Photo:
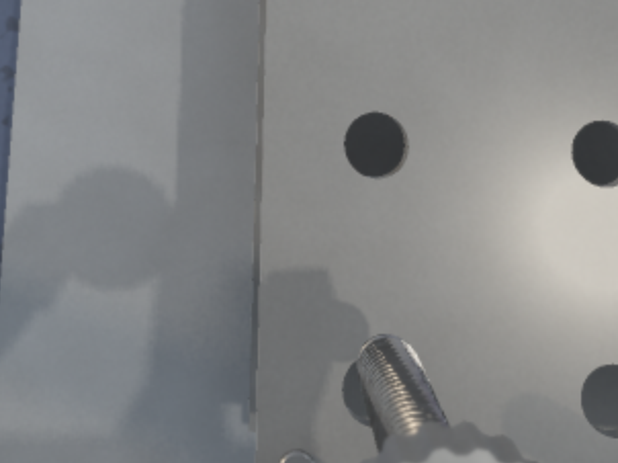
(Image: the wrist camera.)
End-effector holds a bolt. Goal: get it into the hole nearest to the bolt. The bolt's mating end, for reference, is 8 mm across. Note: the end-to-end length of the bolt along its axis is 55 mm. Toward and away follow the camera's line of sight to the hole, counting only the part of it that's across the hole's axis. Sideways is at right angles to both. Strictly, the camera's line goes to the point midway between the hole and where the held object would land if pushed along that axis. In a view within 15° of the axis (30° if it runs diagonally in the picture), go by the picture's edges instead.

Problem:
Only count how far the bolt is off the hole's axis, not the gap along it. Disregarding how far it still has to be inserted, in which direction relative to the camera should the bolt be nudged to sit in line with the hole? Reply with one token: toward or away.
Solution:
away
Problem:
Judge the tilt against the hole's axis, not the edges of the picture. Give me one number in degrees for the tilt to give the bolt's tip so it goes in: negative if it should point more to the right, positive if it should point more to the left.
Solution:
+3°
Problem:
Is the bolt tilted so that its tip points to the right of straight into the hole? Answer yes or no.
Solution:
yes
